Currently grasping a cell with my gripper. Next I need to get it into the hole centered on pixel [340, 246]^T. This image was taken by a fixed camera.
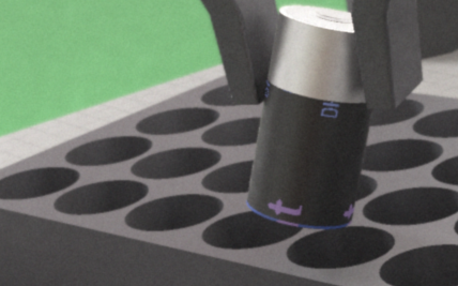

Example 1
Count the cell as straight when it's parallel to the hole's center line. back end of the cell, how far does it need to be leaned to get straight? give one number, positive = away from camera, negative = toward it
-3°
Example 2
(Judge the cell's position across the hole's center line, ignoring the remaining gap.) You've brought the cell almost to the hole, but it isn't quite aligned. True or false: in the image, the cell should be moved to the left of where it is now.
False
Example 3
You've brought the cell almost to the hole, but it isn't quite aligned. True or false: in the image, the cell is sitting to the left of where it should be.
True
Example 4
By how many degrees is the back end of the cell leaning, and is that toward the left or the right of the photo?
17°, toward the right.
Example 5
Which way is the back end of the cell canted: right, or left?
It's canted right.
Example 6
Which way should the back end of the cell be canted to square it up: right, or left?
It should be canted left.
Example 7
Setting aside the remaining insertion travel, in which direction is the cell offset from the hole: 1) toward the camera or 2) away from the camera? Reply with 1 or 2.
2
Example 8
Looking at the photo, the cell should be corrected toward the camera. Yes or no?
Yes
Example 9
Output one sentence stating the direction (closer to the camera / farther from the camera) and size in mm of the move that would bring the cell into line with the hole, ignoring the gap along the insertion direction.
Move it 10.4 mm closer to the camera.
